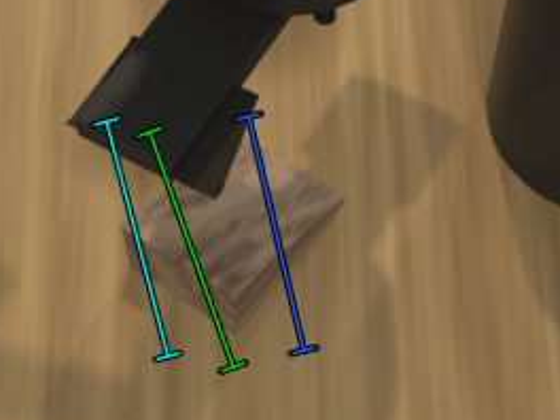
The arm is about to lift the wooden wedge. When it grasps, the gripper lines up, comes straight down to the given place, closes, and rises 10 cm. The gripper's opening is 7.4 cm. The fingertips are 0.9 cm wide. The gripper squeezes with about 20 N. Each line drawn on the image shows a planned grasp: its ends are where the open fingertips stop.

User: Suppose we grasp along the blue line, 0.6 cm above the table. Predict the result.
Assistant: It slips out of the fingers as they lift.
